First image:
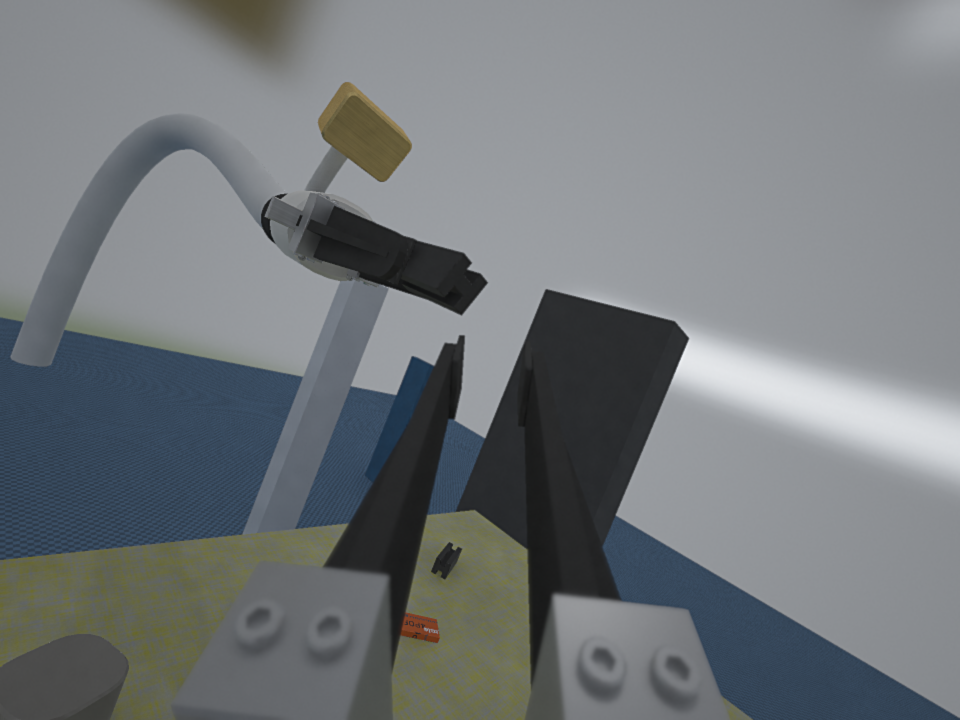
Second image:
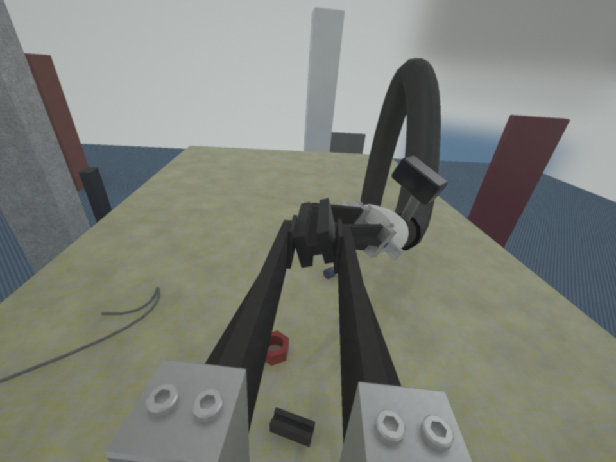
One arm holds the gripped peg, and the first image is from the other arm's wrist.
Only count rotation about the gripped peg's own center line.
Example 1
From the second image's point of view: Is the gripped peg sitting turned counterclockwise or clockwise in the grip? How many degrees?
18 degrees counterclockwise

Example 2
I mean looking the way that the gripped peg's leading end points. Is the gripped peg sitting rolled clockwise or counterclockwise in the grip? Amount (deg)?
18 degrees counterclockwise

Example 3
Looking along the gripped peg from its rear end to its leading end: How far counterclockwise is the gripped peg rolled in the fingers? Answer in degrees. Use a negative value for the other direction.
+18
